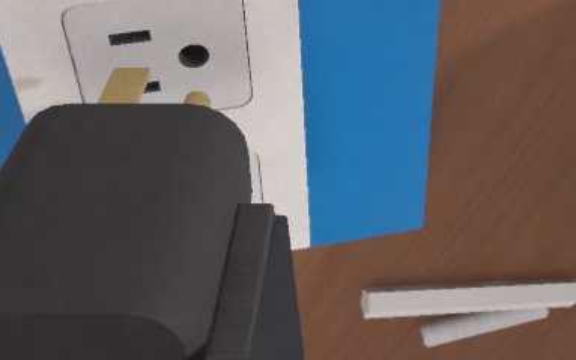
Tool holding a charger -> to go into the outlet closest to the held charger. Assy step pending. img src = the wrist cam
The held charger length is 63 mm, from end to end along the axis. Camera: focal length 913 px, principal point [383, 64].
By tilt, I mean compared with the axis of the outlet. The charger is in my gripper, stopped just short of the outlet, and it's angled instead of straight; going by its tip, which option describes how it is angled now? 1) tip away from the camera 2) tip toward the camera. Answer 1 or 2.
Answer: 1

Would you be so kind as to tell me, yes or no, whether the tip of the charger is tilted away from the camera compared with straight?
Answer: Yes

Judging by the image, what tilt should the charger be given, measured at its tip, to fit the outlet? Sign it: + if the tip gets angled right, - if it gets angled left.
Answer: -14°

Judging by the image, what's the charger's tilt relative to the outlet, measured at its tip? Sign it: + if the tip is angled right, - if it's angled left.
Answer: 14°

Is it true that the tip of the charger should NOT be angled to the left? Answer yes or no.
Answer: no
